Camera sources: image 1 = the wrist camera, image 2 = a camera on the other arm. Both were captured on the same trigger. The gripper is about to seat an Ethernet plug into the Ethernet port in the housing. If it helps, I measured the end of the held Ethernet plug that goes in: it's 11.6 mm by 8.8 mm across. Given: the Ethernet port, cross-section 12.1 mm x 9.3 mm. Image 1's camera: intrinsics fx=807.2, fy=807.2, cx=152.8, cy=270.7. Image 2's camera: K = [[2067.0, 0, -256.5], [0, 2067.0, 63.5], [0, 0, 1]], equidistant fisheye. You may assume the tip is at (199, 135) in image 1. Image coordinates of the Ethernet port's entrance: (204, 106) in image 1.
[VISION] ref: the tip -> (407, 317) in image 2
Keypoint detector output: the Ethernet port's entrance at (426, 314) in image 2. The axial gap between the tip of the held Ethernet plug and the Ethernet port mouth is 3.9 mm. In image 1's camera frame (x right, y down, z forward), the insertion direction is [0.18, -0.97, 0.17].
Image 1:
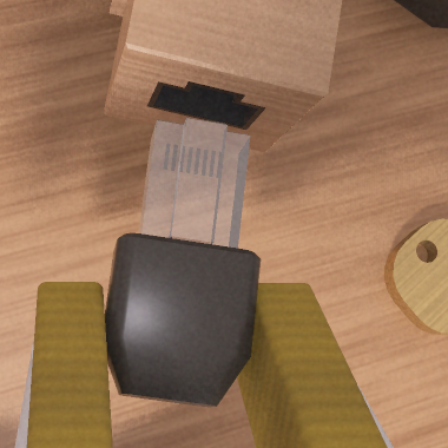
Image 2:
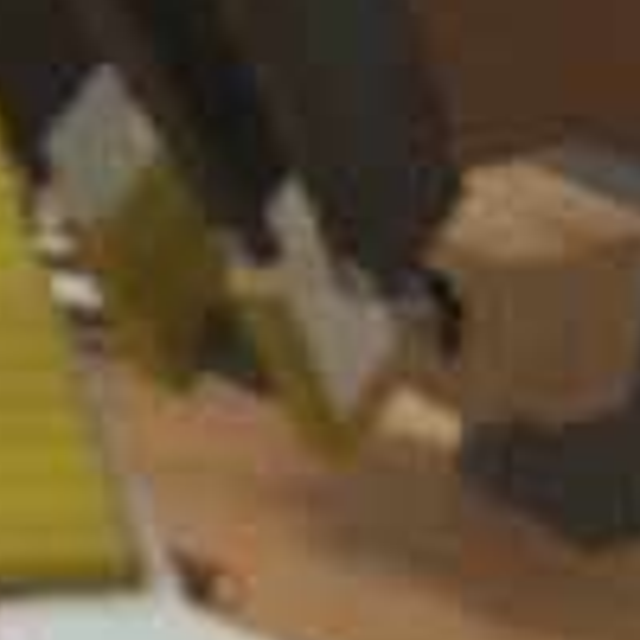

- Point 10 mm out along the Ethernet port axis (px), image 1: (191, 181)
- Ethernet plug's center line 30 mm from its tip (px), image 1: (170, 374)
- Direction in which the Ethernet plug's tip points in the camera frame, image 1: [0.13, -0.97, 0.19]
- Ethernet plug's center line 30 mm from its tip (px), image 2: (250, 349)
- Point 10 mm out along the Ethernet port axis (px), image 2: (375, 325)
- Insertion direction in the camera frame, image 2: [0.88, -0.06, 0.48]
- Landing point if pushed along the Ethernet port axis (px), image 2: (427, 313)
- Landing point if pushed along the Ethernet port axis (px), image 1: (204, 106)

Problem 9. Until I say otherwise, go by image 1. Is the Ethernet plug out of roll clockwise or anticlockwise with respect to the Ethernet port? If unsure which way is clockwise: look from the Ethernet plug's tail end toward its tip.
Anticlockwise

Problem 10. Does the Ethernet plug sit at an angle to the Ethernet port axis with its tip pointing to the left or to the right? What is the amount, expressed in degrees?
Left, 3°

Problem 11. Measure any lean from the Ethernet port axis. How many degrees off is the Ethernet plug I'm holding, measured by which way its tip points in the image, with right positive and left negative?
-3°

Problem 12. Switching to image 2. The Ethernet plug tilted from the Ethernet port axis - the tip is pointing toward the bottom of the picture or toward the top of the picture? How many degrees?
0°
